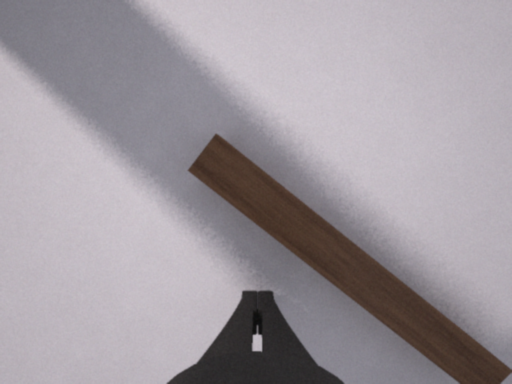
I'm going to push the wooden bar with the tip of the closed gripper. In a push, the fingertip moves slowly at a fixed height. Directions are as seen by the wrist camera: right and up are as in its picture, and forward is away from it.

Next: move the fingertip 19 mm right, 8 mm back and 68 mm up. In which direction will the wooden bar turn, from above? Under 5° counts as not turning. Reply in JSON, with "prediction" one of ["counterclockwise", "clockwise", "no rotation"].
{"prediction": "clockwise"}

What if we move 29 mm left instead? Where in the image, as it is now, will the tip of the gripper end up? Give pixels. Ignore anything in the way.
[208, 301]

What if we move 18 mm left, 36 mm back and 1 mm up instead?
[218, 333]

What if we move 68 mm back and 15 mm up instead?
[258, 343]

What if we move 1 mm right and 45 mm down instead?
[259, 378]
